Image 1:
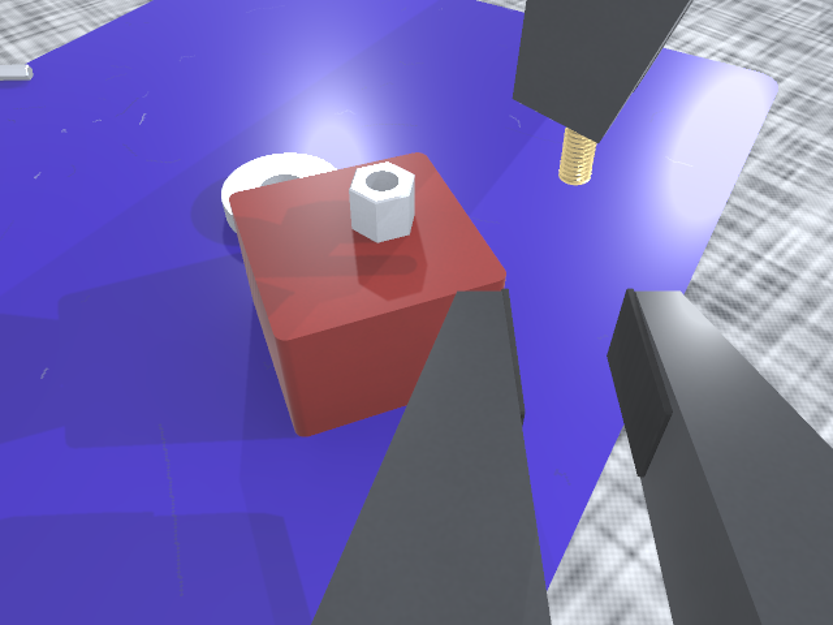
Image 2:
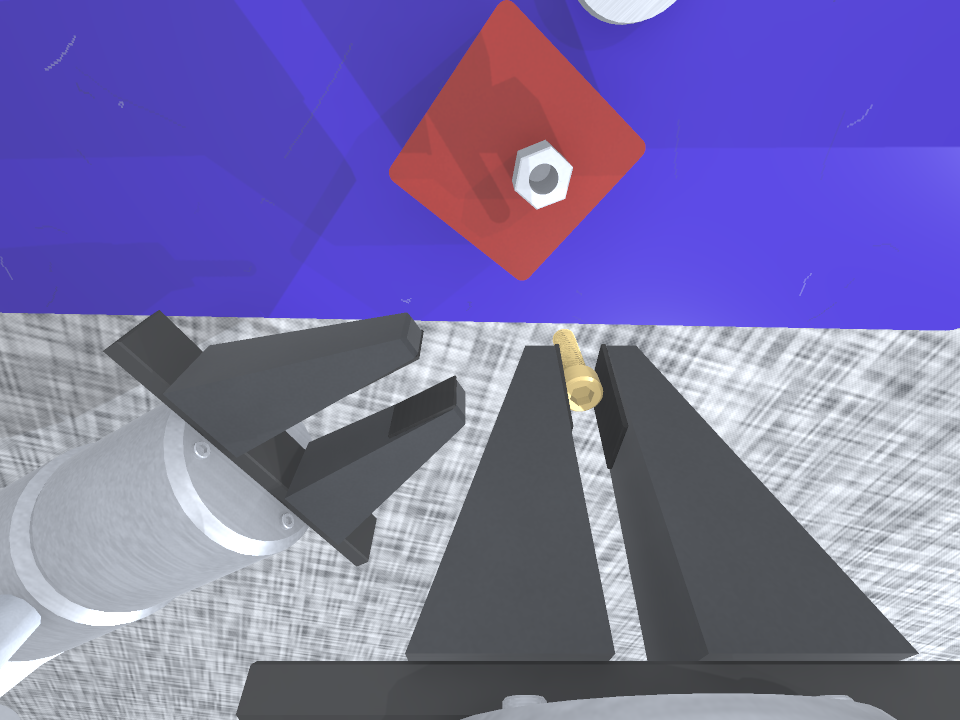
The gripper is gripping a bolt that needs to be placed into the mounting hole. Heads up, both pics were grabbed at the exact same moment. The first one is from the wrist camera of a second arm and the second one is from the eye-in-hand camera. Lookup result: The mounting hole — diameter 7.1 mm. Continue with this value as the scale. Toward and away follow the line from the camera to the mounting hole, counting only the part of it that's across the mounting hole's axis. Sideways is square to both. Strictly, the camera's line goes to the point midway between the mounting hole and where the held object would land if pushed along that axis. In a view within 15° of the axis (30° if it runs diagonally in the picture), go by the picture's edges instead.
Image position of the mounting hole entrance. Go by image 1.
(382,180)
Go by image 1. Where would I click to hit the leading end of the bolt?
(574,176)
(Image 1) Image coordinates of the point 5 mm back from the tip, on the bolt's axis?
(578,153)
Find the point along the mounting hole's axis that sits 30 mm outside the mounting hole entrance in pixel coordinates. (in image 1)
(377,42)
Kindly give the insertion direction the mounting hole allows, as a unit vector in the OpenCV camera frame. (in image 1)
[-0.01, 0.68, 0.74]
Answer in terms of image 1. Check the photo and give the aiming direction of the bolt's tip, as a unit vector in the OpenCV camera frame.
[0.03, 0.69, 0.73]
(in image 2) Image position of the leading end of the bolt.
(563,338)
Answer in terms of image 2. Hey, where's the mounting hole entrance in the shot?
(543,179)
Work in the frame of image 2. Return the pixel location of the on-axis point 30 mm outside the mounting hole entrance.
(562,214)
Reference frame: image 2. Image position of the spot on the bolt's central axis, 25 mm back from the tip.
(580,392)
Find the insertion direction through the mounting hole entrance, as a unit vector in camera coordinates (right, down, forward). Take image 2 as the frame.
[0.00, -0.54, 0.84]
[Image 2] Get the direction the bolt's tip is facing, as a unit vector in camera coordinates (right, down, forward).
[0.00, -0.51, 0.86]
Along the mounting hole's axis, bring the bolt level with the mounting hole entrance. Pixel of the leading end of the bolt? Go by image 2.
(557,319)
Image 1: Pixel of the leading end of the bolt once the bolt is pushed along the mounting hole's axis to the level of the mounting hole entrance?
(564,220)
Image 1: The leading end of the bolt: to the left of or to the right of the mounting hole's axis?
Right
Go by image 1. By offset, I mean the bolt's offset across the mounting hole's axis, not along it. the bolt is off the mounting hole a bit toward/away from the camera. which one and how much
toward, 8.8 mm
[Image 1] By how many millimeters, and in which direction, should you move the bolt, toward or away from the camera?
8.8 mm away from the camera
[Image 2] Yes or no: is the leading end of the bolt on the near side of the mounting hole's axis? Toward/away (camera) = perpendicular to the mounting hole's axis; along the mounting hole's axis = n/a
No
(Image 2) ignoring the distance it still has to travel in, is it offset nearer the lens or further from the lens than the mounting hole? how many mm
further from the lens, 37.3 mm
